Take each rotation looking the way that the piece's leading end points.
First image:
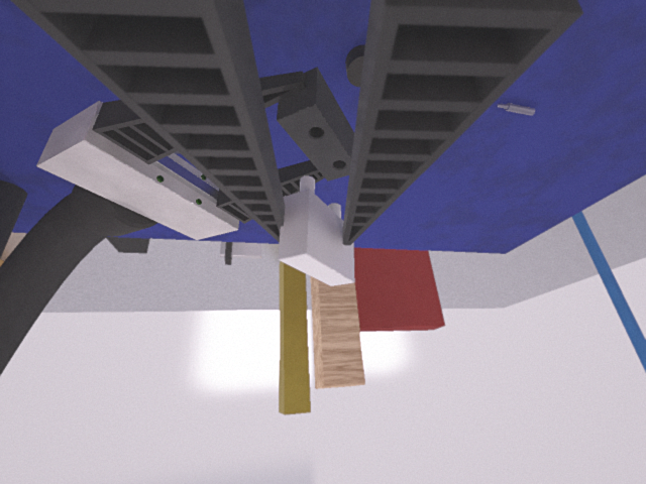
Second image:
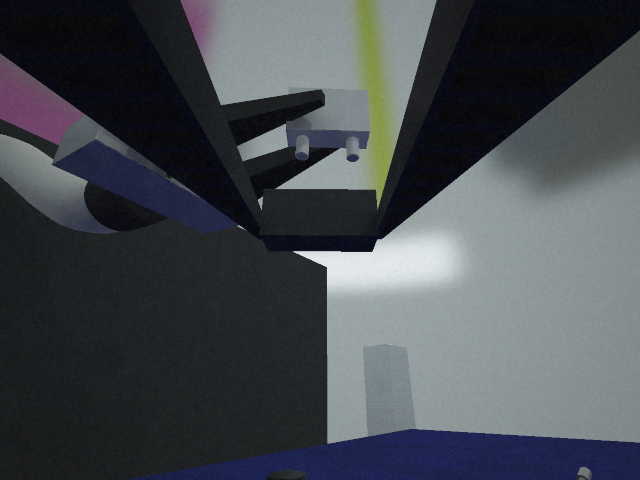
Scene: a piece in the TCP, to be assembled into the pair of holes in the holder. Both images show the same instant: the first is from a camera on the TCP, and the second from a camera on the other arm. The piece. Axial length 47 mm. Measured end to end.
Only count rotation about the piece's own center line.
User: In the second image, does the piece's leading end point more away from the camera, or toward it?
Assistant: Toward
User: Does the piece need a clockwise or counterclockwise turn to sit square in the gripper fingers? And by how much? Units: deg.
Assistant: Clockwise, 30°
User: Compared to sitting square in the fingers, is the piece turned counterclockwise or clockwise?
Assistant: Counterclockwise
